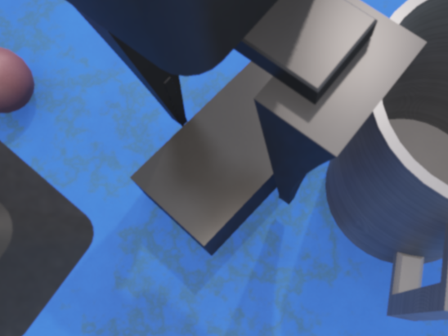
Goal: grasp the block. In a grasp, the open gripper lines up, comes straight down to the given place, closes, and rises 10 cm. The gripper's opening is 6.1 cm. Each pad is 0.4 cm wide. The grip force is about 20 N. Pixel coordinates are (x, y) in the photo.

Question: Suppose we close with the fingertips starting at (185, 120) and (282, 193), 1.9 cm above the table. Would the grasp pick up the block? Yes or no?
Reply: Yes
